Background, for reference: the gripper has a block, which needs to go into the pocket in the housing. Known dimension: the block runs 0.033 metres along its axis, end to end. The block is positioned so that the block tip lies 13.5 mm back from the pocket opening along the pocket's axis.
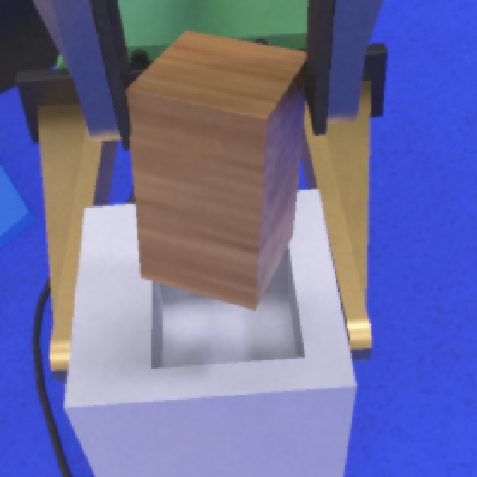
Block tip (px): x=219, y=256
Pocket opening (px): x=223, y=300
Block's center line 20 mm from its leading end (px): x=221, y=151
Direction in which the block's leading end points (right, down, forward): [-0.01, 0.77, 0.63]
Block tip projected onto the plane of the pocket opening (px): x=224, y=305
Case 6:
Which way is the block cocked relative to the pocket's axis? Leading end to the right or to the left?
Left
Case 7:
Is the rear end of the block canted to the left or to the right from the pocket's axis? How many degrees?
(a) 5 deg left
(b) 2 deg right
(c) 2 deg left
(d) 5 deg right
d
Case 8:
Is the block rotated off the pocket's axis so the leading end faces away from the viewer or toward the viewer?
Toward
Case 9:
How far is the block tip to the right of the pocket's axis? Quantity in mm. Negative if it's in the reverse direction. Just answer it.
0.0
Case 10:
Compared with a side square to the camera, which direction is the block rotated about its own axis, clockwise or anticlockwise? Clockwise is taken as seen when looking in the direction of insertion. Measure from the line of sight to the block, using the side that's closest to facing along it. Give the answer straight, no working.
Clockwise
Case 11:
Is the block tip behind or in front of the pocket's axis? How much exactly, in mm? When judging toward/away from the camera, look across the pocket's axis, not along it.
1.0 mm in front
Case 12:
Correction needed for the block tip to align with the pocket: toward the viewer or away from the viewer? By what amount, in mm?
1.0 mm away
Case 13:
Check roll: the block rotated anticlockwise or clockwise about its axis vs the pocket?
Clockwise
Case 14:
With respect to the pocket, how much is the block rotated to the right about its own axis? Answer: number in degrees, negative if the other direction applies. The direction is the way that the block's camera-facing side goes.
-24
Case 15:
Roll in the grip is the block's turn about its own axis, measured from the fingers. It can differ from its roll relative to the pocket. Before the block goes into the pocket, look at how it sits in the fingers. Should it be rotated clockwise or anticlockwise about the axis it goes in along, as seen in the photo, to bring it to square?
It should be rotated anticlockwise.
